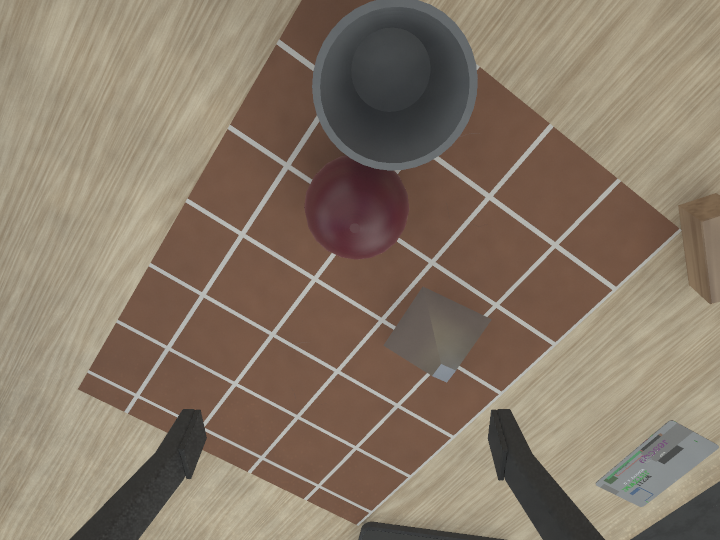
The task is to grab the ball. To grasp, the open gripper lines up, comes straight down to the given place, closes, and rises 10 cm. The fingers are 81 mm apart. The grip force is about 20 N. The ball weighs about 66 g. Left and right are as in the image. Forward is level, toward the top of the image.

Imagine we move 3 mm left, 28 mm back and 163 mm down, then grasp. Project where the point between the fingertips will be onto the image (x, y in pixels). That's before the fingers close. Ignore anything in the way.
(354, 257)

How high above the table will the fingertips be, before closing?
37 mm

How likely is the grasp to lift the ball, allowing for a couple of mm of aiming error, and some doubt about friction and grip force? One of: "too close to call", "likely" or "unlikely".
unlikely
